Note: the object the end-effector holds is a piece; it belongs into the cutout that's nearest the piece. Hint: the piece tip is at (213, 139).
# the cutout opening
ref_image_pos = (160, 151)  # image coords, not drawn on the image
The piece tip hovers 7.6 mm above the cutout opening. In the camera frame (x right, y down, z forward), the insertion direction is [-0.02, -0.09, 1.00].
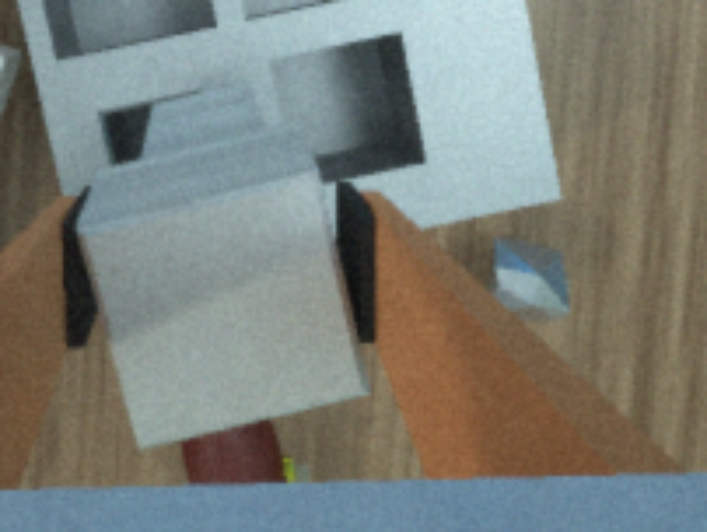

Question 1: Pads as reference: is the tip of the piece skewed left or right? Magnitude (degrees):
Left, 1°
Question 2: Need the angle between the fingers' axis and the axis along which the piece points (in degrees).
4°
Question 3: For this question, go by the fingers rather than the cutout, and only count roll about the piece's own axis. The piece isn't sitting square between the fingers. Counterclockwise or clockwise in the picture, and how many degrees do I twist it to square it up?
Clockwise, 13°
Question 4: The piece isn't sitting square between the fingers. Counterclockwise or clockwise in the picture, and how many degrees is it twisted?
Counterclockwise, 13°
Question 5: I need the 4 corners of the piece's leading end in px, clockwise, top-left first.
(157, 106), (247, 83), (269, 171), (180, 193)
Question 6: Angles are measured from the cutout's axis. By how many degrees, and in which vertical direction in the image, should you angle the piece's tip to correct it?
5° down
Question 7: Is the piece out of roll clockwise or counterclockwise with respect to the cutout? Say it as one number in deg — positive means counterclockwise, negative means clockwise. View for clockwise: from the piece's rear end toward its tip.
2
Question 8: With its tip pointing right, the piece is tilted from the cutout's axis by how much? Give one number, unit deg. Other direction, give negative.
-1
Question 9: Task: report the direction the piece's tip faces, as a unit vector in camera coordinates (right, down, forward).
[-0.04, -0.18, 0.98]
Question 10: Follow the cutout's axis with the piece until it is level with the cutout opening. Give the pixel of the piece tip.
(213, 134)
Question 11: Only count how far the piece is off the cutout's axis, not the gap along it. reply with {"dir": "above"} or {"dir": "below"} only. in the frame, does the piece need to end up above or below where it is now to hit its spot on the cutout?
{"dir": "below"}
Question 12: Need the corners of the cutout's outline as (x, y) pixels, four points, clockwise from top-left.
(103, 114), (197, 94), (217, 187), (124, 207)
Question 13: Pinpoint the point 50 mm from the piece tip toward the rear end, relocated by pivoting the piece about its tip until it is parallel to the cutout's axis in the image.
(211, 181)
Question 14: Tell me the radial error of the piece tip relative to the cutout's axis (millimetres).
12.2 mm
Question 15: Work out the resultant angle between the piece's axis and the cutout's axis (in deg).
5°
